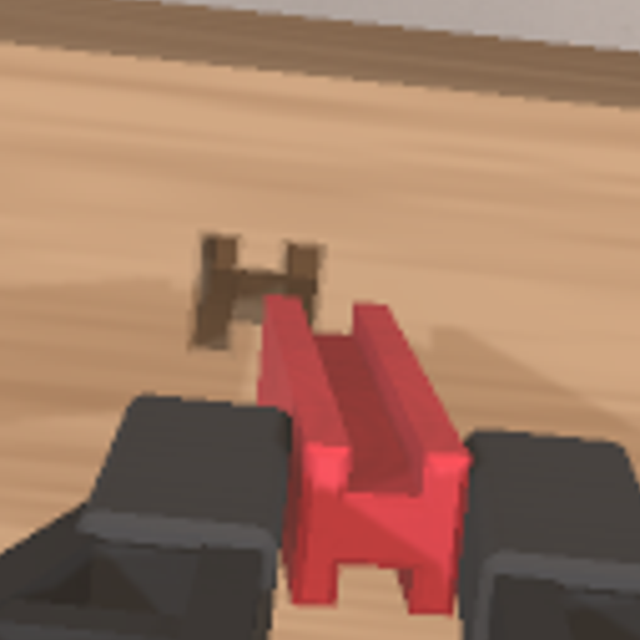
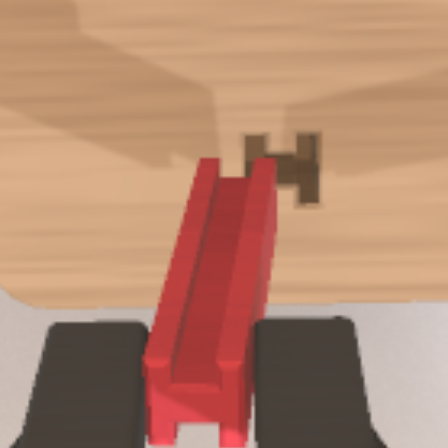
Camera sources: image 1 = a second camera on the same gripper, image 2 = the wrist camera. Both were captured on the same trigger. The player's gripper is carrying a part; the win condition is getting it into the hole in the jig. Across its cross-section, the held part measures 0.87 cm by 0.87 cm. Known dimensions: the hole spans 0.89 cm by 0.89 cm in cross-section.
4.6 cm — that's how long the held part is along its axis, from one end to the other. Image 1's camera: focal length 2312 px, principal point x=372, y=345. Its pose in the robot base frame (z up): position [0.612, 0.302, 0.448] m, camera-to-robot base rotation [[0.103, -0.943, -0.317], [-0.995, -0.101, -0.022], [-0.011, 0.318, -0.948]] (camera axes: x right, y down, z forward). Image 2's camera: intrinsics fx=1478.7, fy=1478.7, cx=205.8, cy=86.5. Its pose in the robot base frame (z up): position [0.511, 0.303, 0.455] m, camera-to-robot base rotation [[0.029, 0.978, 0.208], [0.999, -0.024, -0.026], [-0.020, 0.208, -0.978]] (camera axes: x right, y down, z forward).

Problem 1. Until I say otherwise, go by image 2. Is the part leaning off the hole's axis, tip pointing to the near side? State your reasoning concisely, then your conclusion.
Tip at x=239, y=191
30 mm back along its center line: x=212, y=318
If it were straight, that would be at x=239, y=278
The difference has a component of 39.5 px to the far side
At about 9.89 px/mm, that's 39.5 / 9.89 = 4.0 mm
Its back end leans asin(4.0 / 30) = 8° that way, so its tip points to the near side
So: yes
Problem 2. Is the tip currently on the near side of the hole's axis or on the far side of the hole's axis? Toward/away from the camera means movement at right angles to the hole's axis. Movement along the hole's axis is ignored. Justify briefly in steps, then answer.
Image 2: tip at x=239, y=191, hole at x=282, y=170
Image 1: tip at x=320, y=358, hole at x=256, y=300
Let g be the gap along the axis, d the offset away from image 2's camera, and s the offset to the right in image 2
s ≈ -5.2 mm
In image 2 it looks 1.9 mm out along the axis: 0.26 g + 0.96 d + 0.05 s = 1.9
In image 1 it looks 3.2 mm out along the axis: 0.31 g - 0.94 d + 0.13 s = 3.2
Solving: g = 10.6 mm, d = -0.6 mm
So: near side
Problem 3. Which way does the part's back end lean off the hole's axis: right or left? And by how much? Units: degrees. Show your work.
Tip at x=239, y=191
30 mm back along its center line: x=212, y=318
If it were straight, that would be at x=239, y=278
The difference has a component of 29.4 px left
At about 10.42 px/mm, that's 29.4 / 10.42 = 2.8 mm
Its back end leans asin(2.8 / 30) = 5° that way, so its tip points right
So: left, 5°
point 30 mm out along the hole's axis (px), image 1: x=229, y=442
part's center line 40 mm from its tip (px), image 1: x=371, y=504
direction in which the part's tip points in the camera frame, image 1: [-0.09, -0.19, 0.98]
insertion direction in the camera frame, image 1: [0.01, -0.32, 0.95]
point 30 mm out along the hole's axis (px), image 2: x=290, y=247
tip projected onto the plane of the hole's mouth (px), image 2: x=238, y=167
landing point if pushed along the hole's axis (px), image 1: x=324, y=313
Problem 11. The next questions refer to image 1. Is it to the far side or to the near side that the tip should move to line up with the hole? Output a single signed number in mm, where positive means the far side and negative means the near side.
-0.2
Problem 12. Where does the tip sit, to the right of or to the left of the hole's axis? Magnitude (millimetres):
right, 5.3 mm
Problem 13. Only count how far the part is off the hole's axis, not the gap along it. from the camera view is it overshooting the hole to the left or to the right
to the right
